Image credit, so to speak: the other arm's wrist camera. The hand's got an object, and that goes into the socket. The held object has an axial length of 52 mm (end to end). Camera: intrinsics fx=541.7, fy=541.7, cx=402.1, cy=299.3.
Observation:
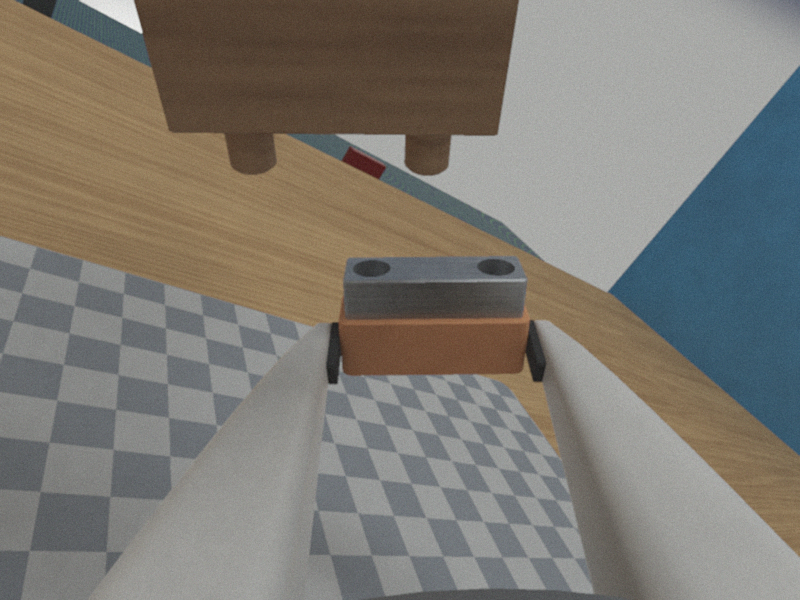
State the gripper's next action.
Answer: Swing the object's tail end 12.3° away from the viewer, pivoting on its leading end. Roll it 2.1° clockwise, as seen from its tail end. Move the object 16.8 mm to the right and 20.7 mm away from the viewer. Then slide it straight in.
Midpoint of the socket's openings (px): (433, 267)
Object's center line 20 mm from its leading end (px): (334, 31)
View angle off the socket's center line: 63.3°
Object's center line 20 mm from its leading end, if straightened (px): (332, 25)
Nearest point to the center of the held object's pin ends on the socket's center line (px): (437, 134)
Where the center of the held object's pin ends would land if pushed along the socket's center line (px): (350, 318)
